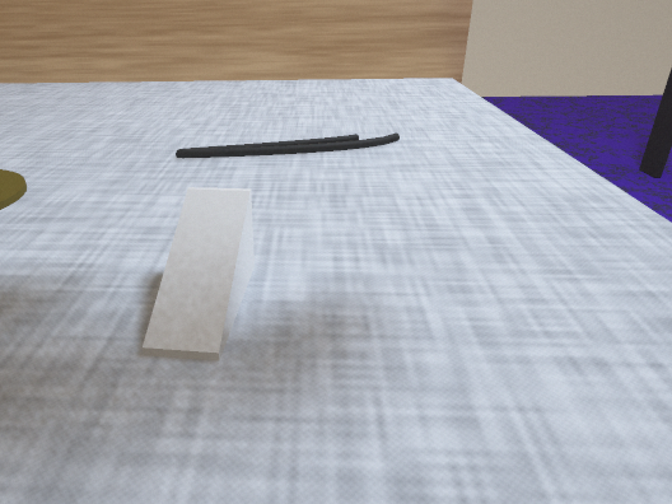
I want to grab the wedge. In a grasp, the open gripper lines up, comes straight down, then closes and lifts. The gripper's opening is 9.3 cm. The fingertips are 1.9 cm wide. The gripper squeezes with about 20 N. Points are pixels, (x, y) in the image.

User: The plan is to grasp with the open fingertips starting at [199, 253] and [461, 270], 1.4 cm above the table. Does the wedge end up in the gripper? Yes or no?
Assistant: No
